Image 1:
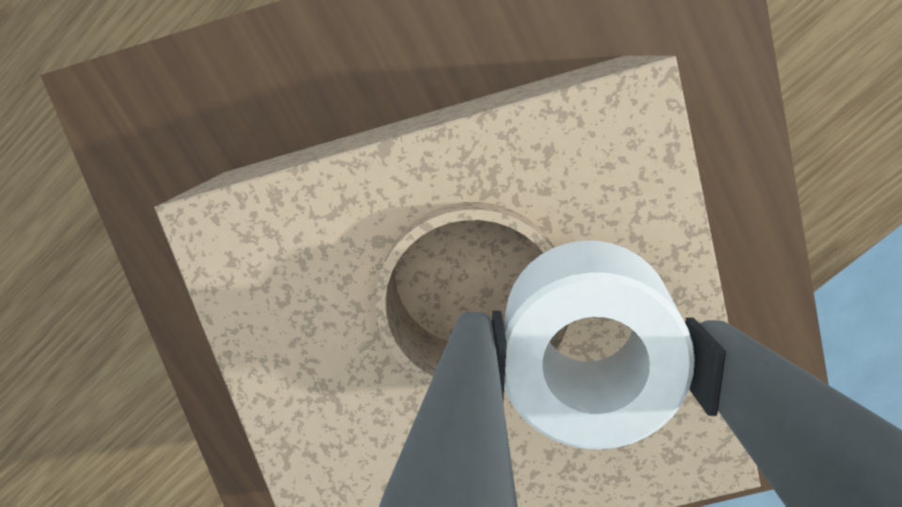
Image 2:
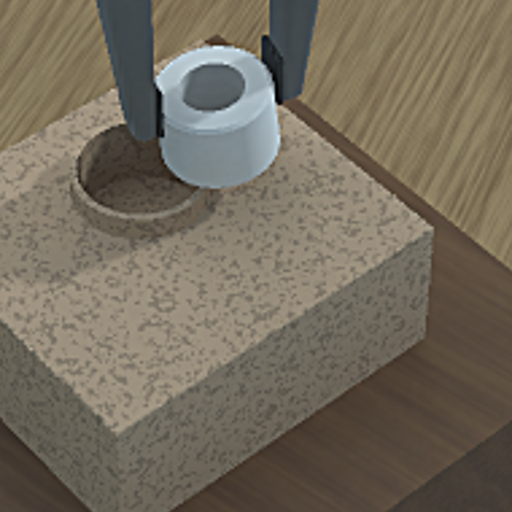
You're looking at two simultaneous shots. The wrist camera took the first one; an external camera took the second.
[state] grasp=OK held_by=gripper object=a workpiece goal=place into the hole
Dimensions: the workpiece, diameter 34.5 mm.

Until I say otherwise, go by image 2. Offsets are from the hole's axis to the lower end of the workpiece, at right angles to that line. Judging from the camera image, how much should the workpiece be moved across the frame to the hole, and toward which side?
23 mm toward the left
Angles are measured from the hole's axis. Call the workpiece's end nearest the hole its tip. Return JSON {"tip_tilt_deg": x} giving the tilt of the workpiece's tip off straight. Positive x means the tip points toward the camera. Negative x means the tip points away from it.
{"tip_tilt_deg": -2}
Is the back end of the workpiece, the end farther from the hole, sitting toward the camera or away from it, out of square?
Toward the camera
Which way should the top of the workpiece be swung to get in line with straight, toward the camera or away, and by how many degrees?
Away from the camera, 2°
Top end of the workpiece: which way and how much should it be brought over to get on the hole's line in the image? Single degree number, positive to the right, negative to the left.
6°
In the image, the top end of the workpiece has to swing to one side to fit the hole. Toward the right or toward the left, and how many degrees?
Toward the right, 6°
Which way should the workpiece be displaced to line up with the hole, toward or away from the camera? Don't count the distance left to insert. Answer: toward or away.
toward
